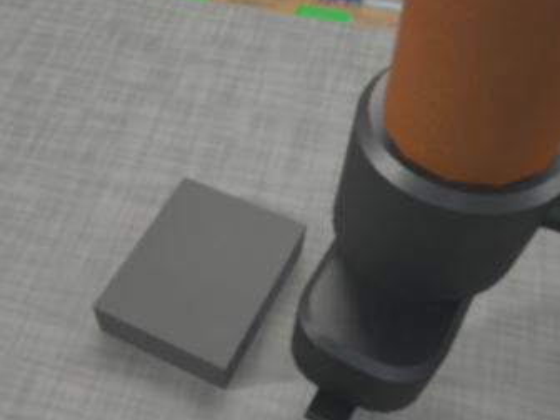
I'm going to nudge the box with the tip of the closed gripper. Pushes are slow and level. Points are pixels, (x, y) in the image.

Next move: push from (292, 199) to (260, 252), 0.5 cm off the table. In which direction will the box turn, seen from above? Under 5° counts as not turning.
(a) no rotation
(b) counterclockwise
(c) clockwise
c
